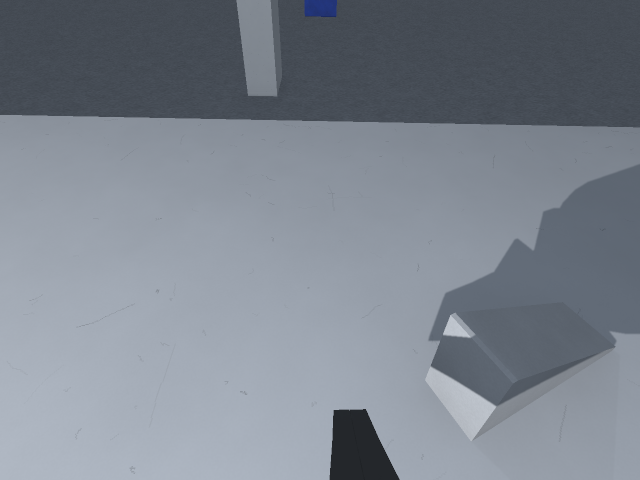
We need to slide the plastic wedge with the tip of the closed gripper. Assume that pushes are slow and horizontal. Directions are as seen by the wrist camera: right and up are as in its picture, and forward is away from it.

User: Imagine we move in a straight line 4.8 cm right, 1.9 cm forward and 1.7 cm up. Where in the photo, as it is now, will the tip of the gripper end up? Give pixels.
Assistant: (492, 347)

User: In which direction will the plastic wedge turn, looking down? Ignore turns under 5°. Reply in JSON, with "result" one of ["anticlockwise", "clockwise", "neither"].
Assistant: {"result": "neither"}
